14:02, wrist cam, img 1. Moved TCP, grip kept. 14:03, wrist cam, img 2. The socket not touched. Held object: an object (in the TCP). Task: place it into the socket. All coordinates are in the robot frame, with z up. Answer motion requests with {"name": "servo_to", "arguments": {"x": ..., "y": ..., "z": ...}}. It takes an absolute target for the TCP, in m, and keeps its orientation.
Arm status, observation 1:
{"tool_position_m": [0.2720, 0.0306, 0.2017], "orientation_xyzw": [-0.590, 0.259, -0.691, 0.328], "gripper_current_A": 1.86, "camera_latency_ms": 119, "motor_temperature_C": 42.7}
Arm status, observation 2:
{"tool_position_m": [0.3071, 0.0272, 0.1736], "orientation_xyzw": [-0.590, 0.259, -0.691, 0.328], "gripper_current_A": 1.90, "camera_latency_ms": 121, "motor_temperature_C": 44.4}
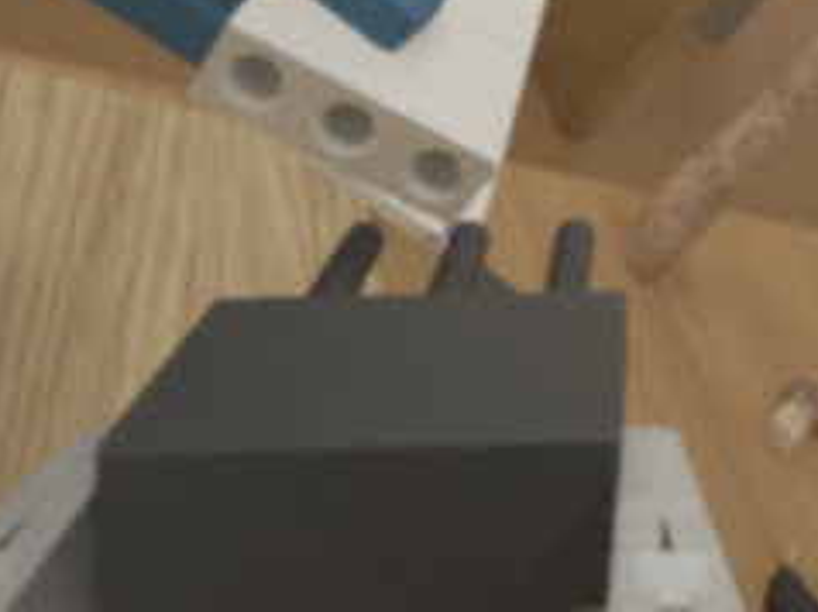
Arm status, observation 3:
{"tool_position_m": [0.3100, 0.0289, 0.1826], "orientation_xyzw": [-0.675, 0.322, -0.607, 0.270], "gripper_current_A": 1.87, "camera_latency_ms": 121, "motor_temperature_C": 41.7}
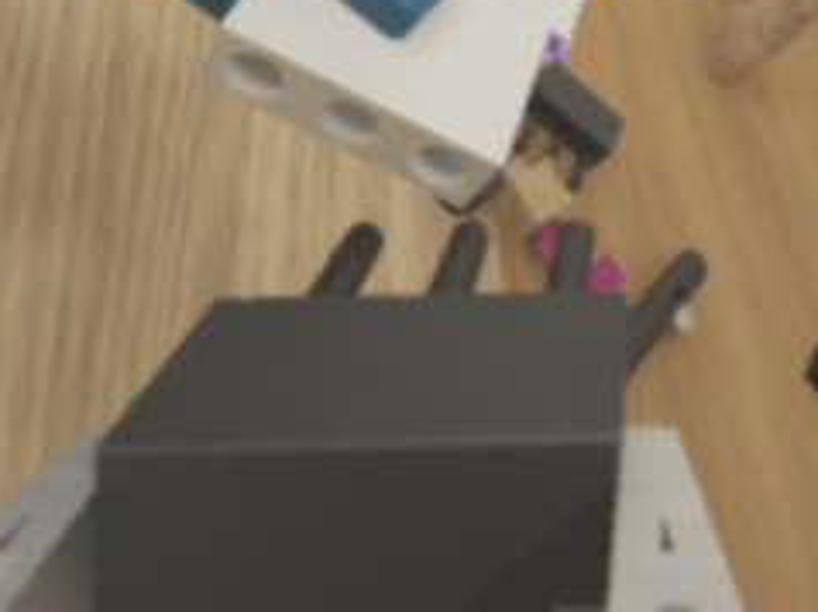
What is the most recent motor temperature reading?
41.7 C
